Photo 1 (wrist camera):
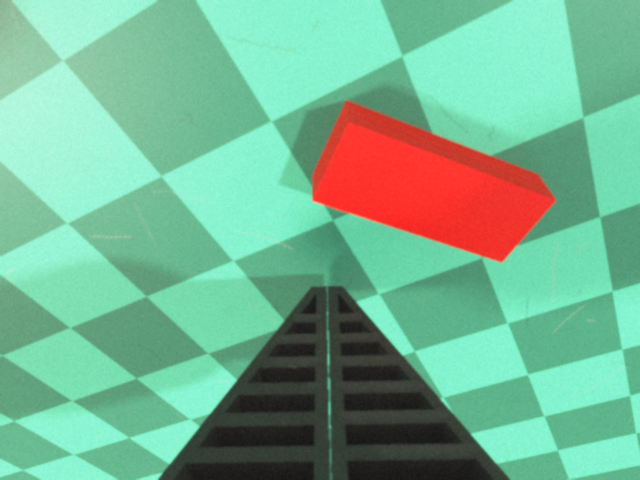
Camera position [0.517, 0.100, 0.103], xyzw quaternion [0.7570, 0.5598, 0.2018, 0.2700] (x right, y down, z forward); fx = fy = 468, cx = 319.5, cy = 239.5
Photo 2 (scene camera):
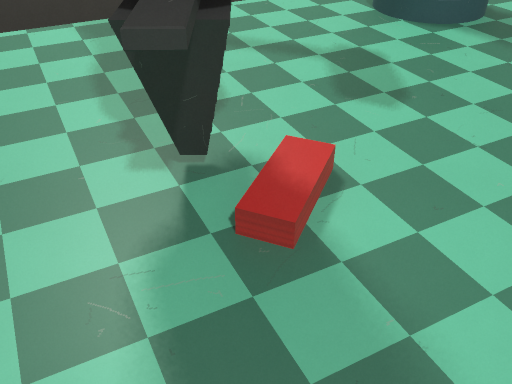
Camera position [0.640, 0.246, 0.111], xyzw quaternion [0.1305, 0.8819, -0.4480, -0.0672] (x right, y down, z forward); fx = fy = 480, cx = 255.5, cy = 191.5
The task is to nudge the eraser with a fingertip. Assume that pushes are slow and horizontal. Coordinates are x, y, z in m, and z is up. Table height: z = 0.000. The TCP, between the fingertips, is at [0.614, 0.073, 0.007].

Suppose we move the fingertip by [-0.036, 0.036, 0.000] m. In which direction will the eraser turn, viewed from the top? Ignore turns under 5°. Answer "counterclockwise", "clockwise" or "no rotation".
clockwise
